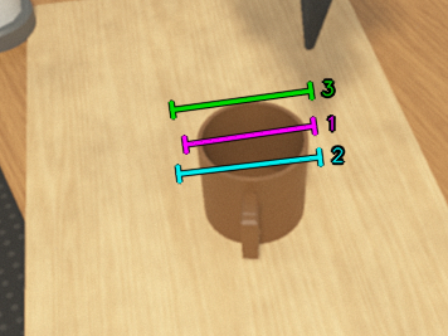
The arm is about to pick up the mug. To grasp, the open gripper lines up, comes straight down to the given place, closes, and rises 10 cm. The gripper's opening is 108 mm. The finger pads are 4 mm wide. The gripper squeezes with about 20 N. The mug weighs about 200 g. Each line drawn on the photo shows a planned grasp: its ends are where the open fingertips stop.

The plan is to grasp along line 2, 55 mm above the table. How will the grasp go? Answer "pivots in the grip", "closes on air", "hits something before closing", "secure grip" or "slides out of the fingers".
secure grip
